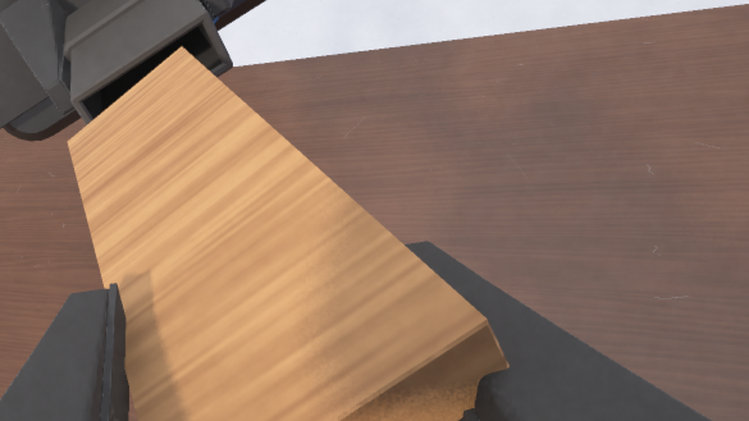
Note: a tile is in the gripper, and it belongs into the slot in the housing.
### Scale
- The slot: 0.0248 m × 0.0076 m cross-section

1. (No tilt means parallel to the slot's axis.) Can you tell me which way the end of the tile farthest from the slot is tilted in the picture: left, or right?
Right

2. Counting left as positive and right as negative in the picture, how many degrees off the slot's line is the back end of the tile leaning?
-6°

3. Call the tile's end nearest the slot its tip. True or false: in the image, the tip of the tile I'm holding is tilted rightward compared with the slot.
False

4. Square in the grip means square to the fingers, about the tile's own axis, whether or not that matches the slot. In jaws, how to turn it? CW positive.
+26°

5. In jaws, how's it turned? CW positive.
-26°

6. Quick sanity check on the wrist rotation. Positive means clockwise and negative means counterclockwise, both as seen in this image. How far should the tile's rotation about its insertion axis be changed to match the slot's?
5°

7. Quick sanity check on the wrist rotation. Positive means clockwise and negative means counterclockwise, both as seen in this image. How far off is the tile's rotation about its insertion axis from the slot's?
-5°

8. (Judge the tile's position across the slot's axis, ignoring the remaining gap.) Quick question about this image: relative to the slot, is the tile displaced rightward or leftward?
It's displaced leftward.

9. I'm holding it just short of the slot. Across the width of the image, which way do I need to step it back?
To the right.

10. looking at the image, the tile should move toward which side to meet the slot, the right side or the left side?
the right side
